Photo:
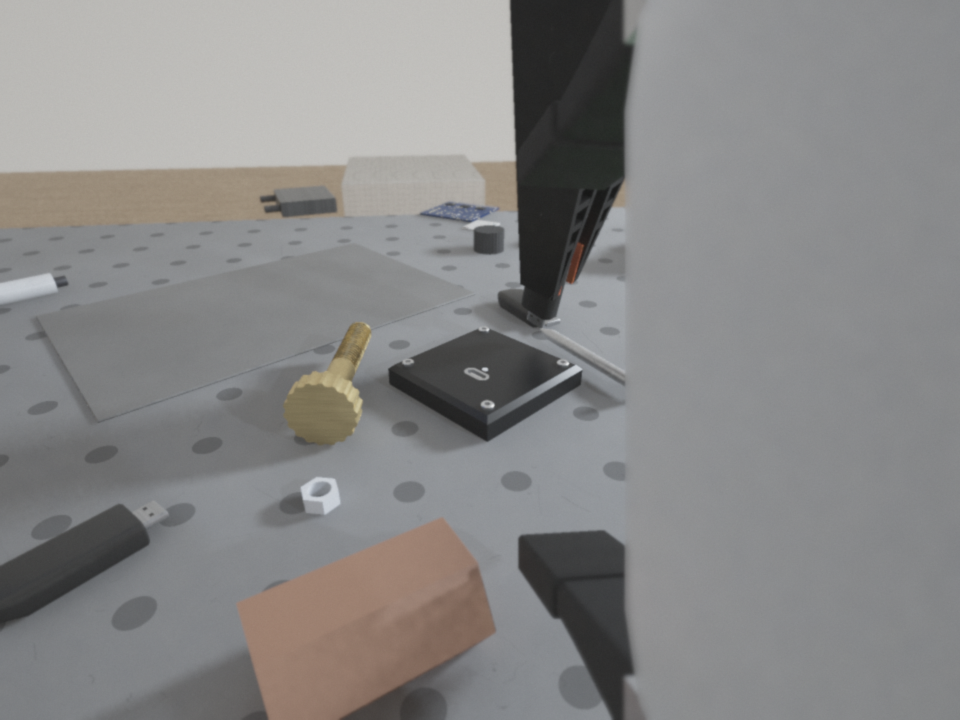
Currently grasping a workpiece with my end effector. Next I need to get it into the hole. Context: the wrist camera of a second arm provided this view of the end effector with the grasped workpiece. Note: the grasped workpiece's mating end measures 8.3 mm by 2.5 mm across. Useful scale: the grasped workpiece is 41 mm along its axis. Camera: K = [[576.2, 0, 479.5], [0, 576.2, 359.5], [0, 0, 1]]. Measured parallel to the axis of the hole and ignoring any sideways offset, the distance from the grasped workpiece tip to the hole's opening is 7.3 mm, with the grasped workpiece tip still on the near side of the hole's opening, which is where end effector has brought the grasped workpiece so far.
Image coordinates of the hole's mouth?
(476, 374)

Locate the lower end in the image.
(535, 323)

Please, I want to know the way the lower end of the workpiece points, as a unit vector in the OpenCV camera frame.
[-0.12, 0.73, 0.67]

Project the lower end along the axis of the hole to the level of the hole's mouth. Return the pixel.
(534, 339)

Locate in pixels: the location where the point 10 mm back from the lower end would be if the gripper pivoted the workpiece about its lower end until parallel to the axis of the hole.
(536, 300)

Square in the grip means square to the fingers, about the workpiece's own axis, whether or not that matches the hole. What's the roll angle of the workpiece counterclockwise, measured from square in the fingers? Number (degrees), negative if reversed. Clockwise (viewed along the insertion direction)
-7

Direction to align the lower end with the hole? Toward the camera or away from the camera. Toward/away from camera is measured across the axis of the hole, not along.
toward

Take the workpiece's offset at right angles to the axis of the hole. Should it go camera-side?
Yes.

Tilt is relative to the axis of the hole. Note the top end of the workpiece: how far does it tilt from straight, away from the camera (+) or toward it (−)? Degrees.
-14°

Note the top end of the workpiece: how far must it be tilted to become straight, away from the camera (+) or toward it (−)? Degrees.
14°

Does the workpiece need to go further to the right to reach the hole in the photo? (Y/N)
N

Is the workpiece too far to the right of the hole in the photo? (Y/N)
Y

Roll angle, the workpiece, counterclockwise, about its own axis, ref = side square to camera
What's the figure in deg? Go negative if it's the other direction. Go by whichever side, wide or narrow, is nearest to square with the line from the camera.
-31

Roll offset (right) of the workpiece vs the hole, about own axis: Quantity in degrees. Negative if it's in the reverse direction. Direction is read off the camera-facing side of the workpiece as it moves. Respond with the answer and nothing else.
2

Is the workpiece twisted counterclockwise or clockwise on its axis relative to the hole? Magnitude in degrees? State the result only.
counterclockwise, 2°

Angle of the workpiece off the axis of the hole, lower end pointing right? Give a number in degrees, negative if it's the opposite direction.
-7
